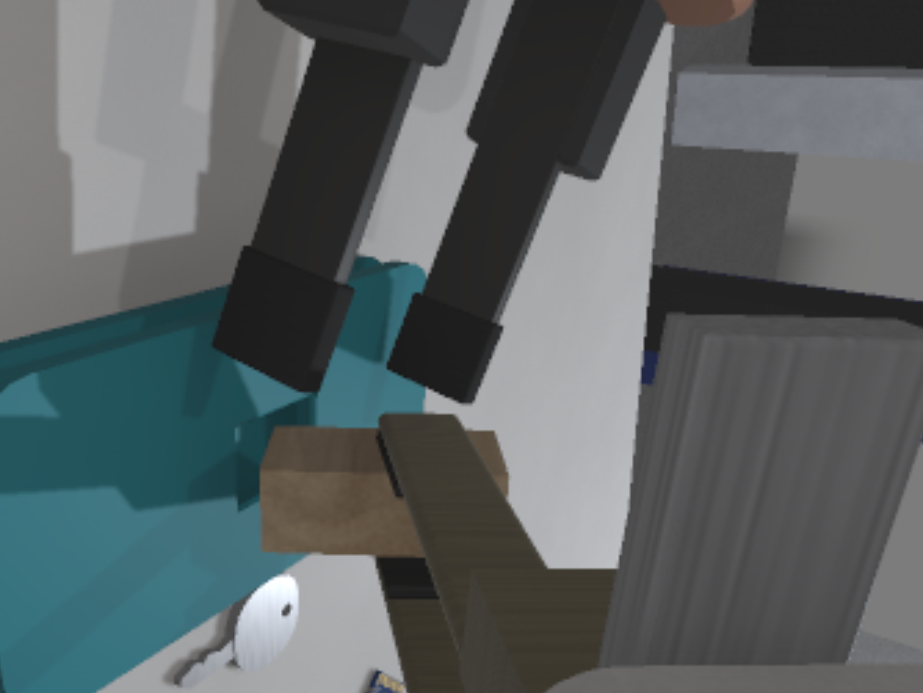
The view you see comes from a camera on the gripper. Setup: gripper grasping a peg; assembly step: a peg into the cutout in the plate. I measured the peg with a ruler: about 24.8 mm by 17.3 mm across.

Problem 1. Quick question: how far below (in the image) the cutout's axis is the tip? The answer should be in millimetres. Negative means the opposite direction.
+8

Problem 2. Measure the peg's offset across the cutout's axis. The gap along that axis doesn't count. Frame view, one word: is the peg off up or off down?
down

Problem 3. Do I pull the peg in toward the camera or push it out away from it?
Push it out away from the camera, 12 mm.

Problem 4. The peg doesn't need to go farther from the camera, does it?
Yes, it does.

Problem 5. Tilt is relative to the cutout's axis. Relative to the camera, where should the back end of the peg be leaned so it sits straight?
Toward the camera

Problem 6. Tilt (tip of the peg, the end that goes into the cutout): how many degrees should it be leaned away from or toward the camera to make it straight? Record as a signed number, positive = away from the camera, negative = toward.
28.4°
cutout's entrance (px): [278, 450]
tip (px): [268, 486]
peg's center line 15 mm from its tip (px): [342, 488]
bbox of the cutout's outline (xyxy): [238, 395, 314, 507]
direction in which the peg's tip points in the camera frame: [-1.00, -0.02, 0.06]
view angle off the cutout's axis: 54.2 degrees
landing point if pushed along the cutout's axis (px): [235, 474]
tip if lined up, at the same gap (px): [310, 460]
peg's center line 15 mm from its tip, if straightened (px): [327, 507]
